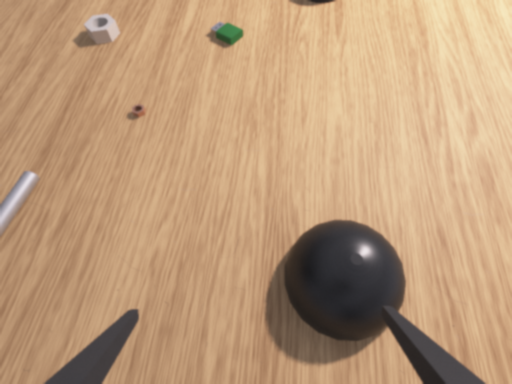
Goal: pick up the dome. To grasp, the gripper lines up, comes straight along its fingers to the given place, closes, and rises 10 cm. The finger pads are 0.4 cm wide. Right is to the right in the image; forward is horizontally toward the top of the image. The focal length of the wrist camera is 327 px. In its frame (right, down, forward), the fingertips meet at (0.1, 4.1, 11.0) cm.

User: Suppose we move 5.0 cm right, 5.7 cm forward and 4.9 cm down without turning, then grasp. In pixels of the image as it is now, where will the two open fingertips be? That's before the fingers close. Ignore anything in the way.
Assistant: (275, 221) and (423, 219)

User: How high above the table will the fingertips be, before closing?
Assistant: 4.0 cm

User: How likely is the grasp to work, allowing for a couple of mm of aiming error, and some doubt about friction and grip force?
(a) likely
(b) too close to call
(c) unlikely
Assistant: c

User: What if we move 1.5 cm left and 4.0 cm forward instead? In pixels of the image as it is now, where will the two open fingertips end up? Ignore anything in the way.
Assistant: (118, 209) and (324, 206)

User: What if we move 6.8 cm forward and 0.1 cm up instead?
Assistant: (165, 150) and (352, 147)
